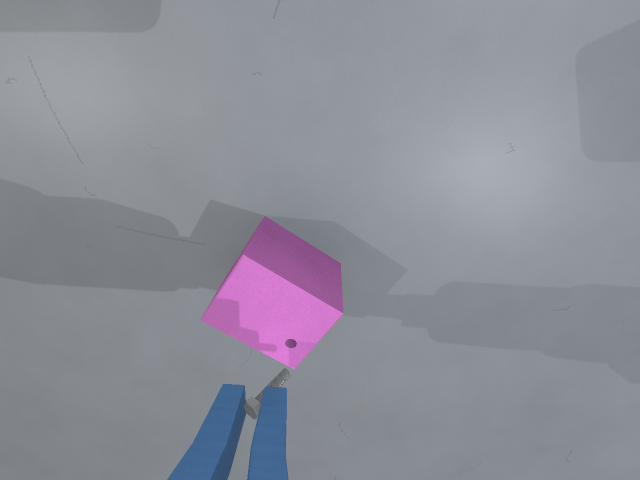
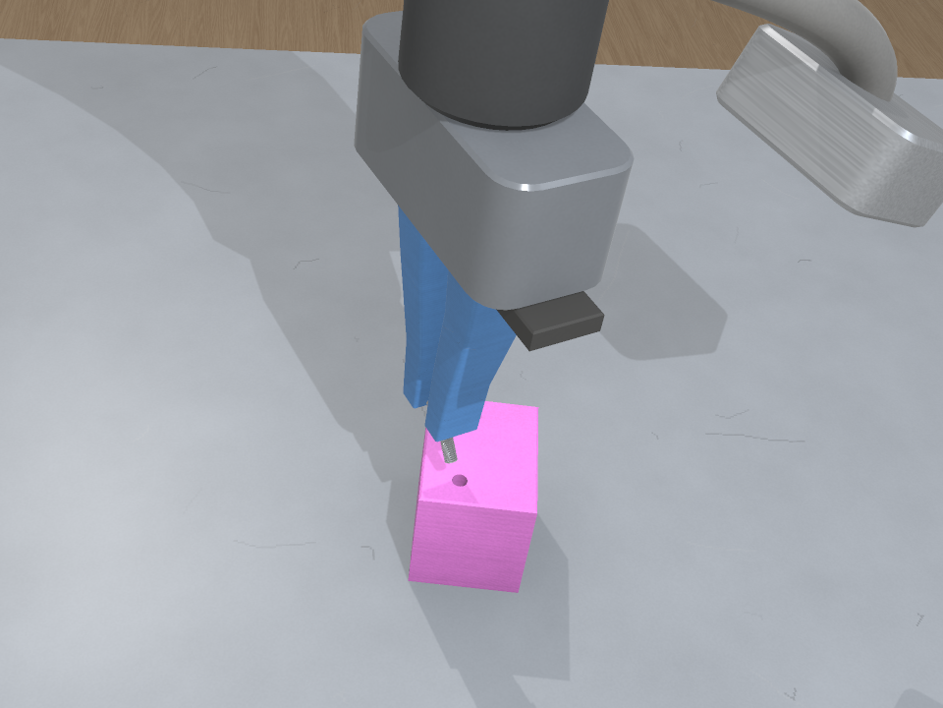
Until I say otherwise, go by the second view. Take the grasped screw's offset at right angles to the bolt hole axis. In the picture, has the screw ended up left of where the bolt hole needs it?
Yes

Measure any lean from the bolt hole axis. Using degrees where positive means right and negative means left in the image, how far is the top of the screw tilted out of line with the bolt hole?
-20°

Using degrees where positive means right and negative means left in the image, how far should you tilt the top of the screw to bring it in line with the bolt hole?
20°

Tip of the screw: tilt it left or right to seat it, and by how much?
Left by 20°

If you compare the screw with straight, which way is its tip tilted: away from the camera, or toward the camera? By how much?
Toward the camera, 26 degrees

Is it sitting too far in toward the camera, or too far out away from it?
Too far in toward the camera
